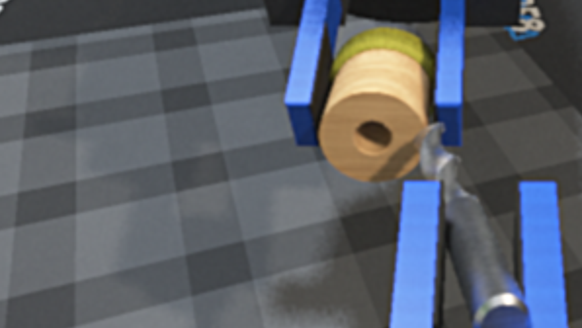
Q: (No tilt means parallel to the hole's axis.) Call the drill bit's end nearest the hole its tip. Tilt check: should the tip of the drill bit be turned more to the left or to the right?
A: right
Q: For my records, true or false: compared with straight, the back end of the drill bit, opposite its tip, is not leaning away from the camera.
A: True
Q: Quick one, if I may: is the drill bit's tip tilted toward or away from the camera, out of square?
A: Away
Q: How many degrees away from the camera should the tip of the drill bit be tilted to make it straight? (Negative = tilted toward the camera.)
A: -15°
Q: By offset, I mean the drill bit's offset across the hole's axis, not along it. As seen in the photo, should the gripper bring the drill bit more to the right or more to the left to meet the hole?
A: It should bring it more to the left.
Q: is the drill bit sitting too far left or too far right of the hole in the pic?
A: too far right
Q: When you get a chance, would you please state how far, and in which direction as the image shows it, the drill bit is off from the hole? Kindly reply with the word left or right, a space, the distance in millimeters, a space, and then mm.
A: right 10 mm
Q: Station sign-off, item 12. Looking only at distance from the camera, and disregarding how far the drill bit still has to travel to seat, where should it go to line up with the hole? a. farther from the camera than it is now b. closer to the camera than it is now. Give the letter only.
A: a
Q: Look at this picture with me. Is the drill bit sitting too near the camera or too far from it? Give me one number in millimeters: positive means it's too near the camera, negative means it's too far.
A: +5 mm
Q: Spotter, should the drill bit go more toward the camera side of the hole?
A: No
